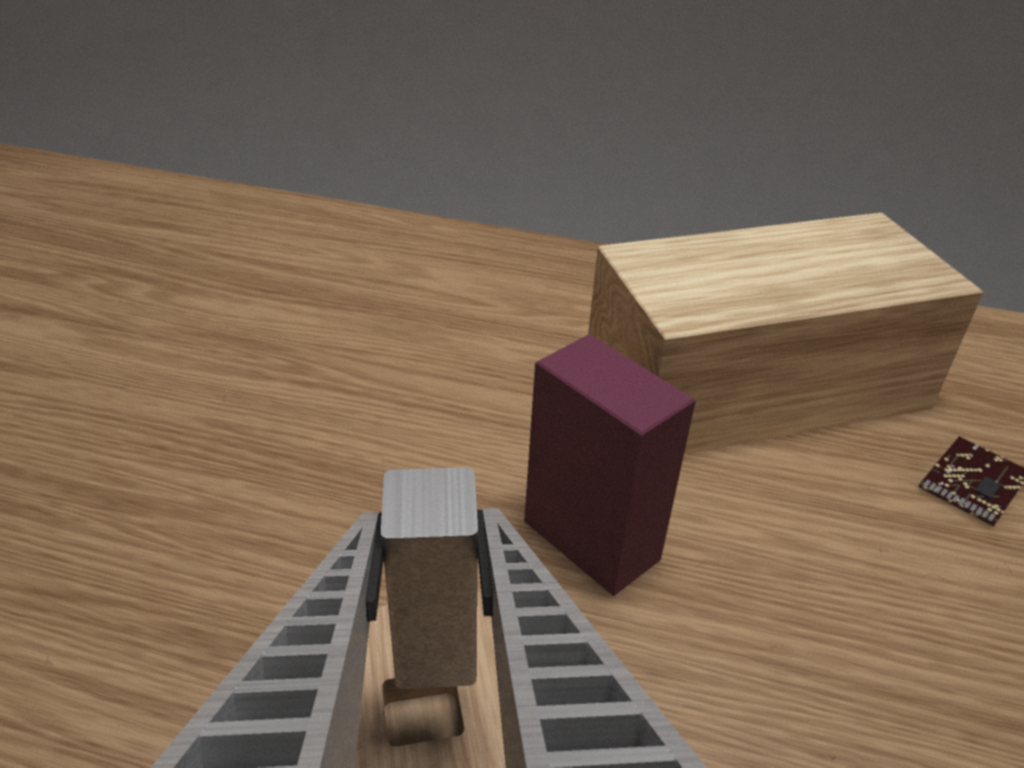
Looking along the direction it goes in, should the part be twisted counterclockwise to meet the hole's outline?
Yes.
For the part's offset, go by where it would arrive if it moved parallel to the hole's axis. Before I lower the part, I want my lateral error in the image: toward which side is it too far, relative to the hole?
The right.
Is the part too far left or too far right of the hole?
right
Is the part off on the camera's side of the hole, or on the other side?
the camera's side
